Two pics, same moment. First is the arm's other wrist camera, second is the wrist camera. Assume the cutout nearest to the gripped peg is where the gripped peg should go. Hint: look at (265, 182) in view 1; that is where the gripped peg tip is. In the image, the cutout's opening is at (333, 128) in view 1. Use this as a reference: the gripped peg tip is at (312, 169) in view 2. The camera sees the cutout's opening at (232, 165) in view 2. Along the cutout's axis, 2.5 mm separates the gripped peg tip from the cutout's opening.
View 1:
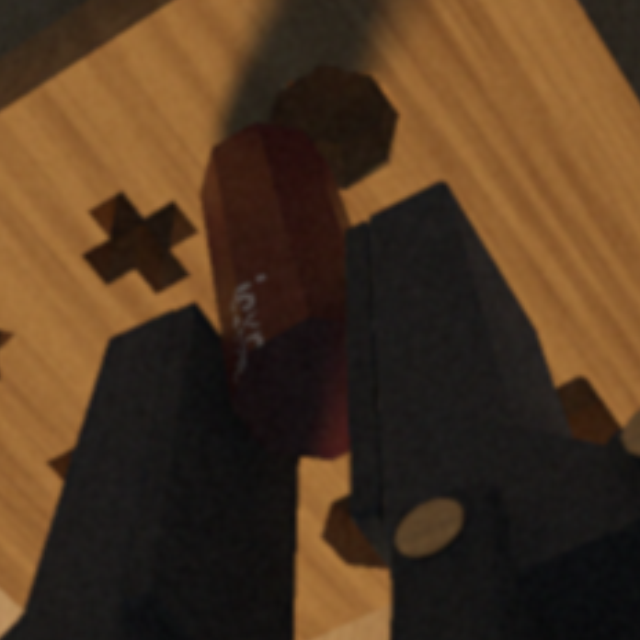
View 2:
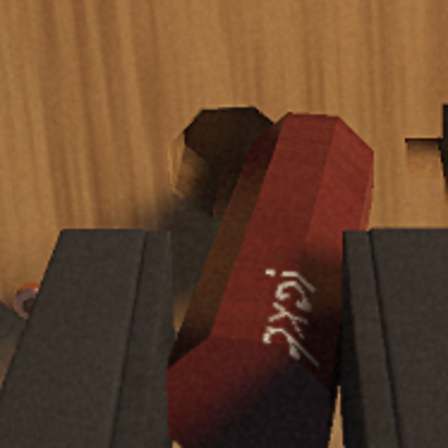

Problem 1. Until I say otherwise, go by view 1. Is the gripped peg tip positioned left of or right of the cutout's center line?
Left
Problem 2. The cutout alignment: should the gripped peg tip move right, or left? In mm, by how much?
Right, 8.5 mm
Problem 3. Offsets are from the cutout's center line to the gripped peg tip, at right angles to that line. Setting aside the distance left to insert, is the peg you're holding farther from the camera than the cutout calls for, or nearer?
Farther
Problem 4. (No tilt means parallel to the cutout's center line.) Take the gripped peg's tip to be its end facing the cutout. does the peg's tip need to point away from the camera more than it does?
no
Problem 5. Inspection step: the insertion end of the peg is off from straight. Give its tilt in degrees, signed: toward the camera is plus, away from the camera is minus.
-2°
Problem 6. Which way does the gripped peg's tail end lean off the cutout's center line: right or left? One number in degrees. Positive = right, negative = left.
6
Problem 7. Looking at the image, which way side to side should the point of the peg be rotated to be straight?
Right
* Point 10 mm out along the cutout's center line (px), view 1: (337, 165)
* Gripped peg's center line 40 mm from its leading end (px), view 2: (257, 367)
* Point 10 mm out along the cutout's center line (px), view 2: (226, 205)
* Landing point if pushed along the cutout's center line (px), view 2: (312, 159)
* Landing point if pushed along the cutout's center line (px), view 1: (265, 172)
